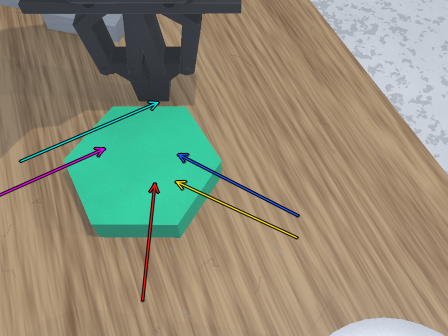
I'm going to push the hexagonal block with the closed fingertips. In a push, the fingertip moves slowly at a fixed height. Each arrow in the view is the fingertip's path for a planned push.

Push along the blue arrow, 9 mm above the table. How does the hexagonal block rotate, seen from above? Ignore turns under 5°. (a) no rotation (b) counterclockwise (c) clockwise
b
